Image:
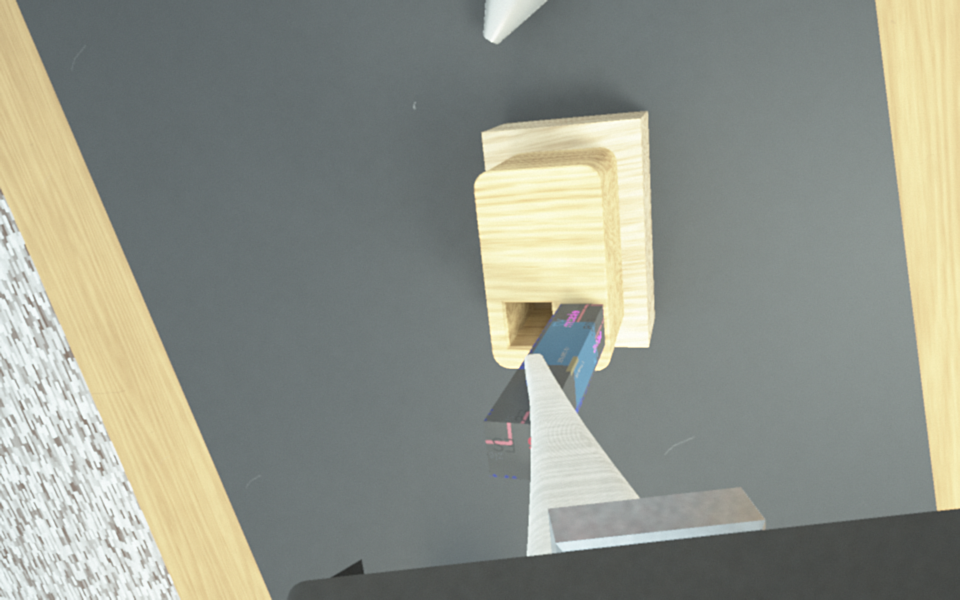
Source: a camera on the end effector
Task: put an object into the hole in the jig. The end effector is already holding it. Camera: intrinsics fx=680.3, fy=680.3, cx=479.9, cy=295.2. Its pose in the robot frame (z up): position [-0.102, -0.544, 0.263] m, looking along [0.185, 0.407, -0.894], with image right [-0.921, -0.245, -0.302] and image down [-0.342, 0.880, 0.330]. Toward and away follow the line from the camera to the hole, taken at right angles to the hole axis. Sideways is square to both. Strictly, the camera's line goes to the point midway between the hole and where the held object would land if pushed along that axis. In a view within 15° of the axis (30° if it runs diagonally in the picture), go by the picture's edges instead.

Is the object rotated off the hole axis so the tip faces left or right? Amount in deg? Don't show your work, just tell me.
right, 1°
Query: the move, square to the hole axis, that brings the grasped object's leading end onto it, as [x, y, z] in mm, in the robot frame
[18.0, 8.2, 0.0]
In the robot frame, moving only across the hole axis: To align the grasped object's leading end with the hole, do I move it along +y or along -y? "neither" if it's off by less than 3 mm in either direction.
+y
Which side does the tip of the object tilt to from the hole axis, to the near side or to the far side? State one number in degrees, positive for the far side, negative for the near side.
0
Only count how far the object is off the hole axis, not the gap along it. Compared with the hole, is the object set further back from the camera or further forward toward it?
Further forward
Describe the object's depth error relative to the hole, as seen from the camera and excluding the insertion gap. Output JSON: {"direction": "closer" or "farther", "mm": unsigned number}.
{"direction": "closer", "mm": 11}
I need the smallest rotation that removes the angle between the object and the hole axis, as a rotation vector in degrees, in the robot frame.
[-1, -1, 0]
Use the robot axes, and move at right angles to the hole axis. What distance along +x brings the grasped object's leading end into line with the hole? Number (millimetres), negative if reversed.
18
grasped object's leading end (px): (583, 323)
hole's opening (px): (529, 325)
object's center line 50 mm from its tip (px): (551, 384)
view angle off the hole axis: 26°
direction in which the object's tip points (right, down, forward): [0.32, -0.31, 0.90]
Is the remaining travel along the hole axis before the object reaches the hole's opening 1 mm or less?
yes
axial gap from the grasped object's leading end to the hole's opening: 0 mm
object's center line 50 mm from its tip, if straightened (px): (554, 387)
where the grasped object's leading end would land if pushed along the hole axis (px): (583, 323)
